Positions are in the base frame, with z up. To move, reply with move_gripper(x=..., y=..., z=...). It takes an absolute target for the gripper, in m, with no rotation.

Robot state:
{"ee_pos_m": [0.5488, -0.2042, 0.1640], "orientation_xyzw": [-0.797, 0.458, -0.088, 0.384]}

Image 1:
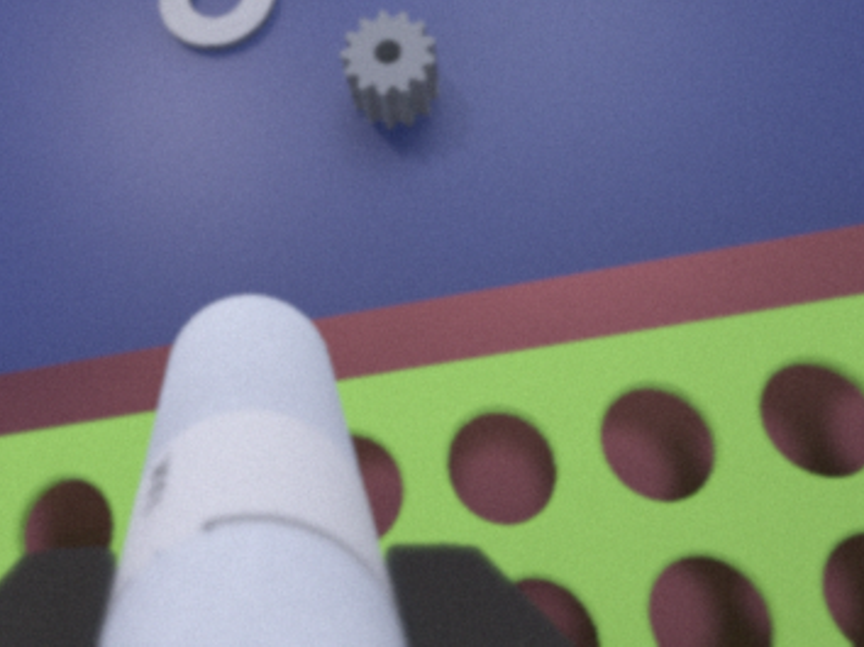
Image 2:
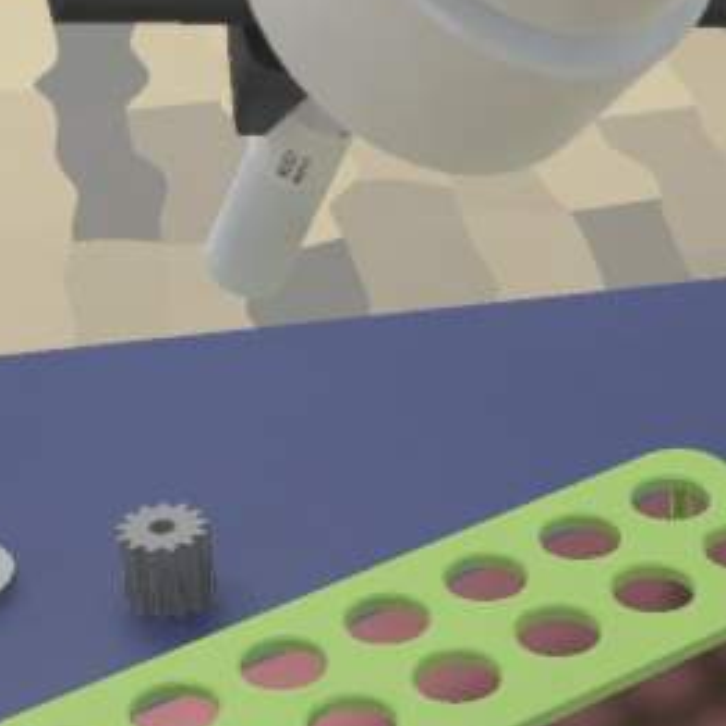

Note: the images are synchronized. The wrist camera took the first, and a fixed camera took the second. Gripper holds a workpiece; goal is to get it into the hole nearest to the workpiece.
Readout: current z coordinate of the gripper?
0.1640
